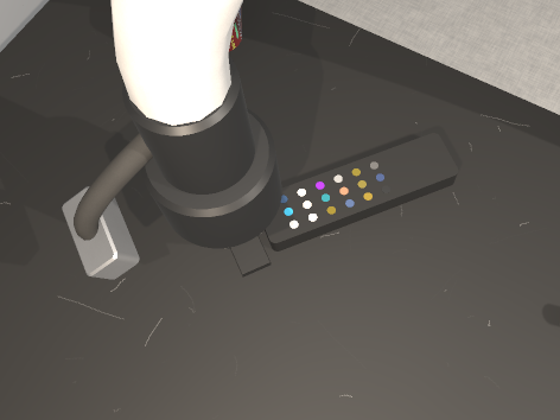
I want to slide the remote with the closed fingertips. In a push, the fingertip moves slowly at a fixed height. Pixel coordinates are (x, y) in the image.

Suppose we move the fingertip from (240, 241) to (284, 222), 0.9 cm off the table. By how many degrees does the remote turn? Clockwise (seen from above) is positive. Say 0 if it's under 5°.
0

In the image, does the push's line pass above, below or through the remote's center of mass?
Through it

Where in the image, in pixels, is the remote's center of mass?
(357, 190)

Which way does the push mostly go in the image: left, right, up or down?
right
